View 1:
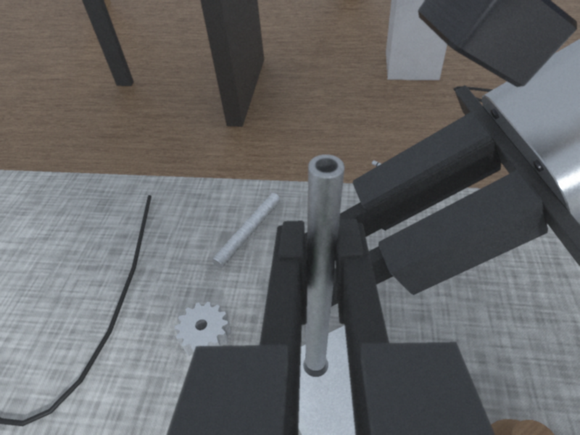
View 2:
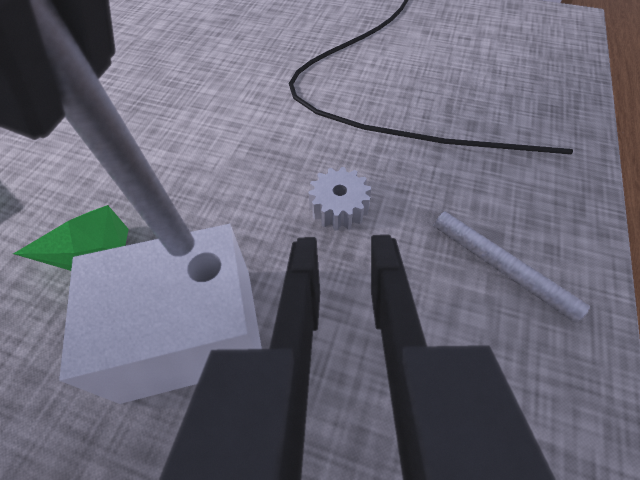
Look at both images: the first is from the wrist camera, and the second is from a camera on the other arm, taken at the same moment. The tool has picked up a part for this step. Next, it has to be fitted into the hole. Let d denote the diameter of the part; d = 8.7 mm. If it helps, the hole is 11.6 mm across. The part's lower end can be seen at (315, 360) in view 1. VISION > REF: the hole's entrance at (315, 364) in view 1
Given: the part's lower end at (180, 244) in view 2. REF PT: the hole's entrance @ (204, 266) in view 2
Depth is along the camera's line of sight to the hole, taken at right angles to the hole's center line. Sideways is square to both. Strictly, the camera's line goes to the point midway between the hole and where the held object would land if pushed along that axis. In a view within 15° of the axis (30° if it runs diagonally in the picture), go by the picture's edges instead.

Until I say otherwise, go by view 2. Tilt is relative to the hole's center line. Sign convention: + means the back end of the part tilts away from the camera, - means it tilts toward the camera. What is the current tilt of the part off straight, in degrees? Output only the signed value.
-2
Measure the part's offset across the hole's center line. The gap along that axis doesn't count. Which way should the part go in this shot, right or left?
It should go right.
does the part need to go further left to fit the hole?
no
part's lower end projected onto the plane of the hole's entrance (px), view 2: (193, 264)
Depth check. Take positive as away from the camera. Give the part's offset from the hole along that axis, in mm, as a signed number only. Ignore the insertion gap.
+3
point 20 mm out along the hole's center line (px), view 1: (314, 344)
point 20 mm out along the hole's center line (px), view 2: (186, 235)
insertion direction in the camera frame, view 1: [0.06, 0.67, 0.74]
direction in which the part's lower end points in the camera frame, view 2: [0.02, 0.50, 0.86]
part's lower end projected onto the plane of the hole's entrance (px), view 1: (316, 373)
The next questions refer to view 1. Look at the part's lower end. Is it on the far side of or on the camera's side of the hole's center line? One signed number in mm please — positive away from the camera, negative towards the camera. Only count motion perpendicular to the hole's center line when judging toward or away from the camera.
-4
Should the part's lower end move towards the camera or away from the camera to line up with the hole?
away
